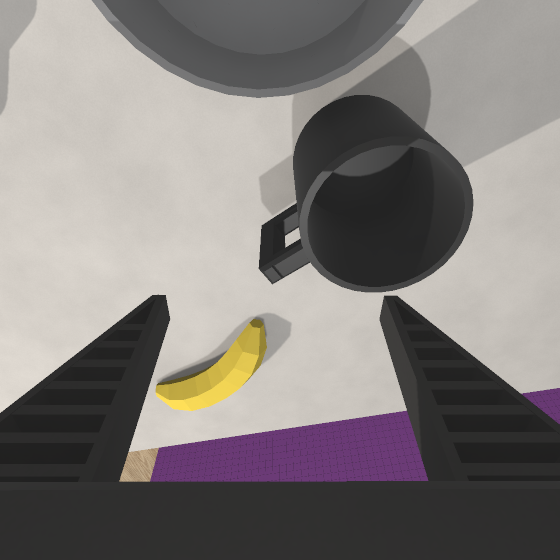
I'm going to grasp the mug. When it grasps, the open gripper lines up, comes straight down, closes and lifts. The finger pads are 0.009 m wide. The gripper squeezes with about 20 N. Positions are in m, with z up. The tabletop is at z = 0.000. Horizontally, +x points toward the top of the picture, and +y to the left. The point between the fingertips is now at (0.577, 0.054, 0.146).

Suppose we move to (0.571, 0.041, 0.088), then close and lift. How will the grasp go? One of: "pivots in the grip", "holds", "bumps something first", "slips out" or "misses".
misses

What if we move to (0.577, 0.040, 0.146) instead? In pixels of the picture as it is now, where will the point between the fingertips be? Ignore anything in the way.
(321, 307)

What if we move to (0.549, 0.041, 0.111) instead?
(308, 306)
